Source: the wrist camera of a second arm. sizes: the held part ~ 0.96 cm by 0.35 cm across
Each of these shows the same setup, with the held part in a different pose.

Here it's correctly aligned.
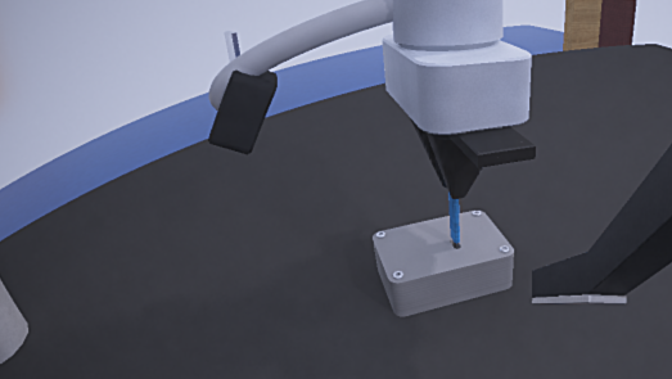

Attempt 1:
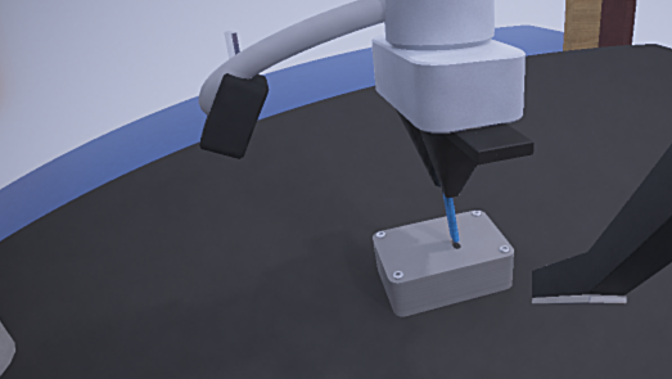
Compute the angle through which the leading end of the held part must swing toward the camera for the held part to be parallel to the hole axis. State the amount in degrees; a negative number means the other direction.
-2
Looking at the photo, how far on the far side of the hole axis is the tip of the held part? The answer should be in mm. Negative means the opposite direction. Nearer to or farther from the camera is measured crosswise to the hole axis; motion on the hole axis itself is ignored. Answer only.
0
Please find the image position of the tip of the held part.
(454, 238)
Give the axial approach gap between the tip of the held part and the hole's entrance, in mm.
4

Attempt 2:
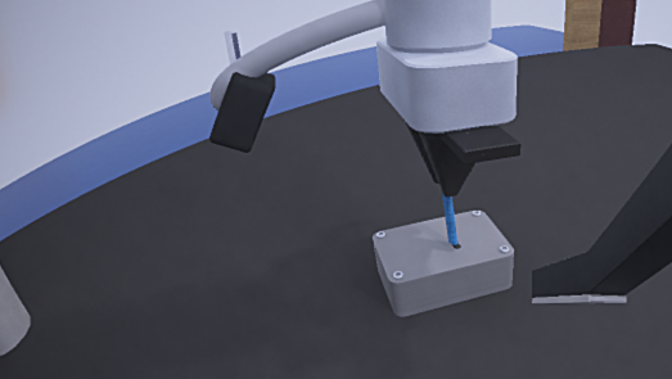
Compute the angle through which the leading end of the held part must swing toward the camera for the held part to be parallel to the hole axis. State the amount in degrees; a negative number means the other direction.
-19
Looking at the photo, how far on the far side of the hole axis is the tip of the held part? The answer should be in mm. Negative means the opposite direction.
-3
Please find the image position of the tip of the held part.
(453, 242)
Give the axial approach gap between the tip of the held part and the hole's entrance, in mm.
3

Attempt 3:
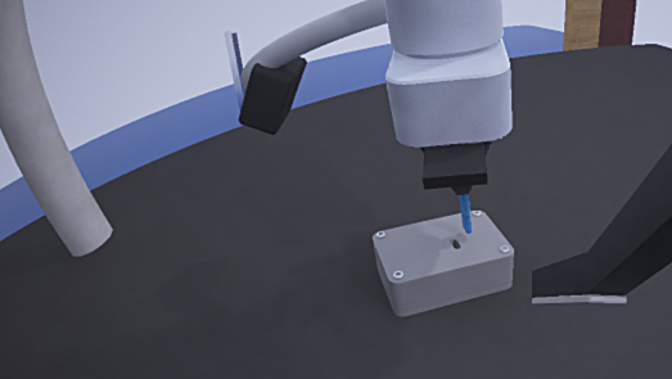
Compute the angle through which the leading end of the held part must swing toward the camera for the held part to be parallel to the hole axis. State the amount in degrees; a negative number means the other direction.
7
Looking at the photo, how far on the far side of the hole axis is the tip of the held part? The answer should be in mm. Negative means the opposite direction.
7
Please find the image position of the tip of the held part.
(467, 228)
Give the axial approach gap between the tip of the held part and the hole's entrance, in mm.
6

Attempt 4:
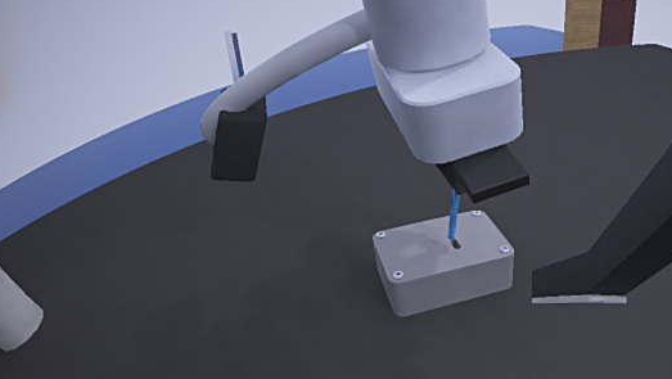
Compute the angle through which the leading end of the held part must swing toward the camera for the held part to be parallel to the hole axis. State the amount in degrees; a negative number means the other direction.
-20
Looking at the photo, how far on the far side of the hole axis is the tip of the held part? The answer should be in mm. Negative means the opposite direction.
-4
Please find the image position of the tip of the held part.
(451, 237)
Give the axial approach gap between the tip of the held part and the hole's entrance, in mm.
8

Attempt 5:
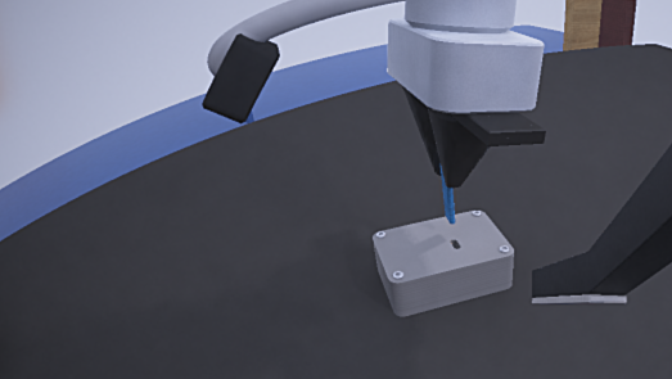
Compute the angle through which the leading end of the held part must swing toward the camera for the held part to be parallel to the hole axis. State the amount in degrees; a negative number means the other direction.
15
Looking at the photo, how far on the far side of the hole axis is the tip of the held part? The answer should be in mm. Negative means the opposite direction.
8
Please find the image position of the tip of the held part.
(450, 218)
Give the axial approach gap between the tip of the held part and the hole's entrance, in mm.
12

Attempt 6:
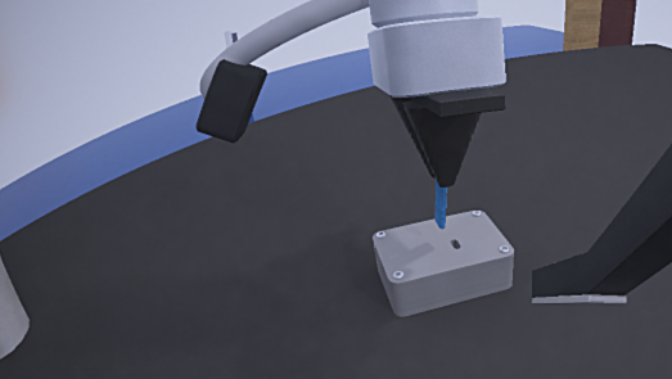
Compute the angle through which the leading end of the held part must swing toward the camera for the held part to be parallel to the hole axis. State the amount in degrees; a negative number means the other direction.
11
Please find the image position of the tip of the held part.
(440, 223)
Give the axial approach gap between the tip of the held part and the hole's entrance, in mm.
14

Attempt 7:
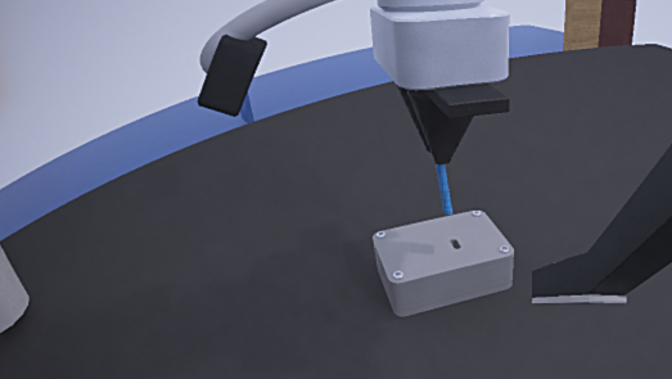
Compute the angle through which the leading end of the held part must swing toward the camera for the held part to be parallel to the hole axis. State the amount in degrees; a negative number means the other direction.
-17
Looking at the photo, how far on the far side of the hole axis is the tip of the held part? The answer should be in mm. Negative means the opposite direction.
-1
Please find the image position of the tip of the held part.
(448, 212)
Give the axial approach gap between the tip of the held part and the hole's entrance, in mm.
22
